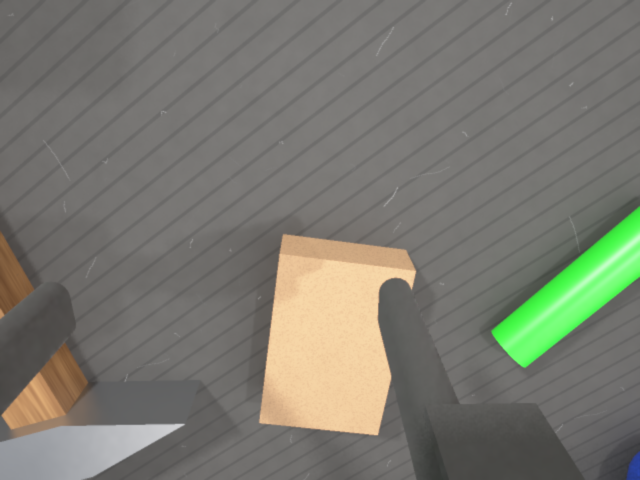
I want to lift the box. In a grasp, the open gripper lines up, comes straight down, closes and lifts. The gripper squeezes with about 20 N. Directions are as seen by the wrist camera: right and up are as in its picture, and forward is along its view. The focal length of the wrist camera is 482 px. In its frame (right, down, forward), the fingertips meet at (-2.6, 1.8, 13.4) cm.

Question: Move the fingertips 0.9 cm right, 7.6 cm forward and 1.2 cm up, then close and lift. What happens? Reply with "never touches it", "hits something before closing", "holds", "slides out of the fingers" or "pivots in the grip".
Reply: hits something before closing

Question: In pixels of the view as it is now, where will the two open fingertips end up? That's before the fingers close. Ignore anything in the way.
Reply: (183, 255) and (376, 253)

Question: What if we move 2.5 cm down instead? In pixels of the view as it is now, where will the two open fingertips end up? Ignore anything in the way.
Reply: (74, 398) and (377, 394)

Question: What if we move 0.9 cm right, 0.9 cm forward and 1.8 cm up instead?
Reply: (121, 242) and (405, 239)

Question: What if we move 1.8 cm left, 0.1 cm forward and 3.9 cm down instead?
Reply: (13, 448) and (314, 443)

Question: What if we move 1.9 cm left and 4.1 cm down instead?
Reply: (7, 454) and (310, 449)
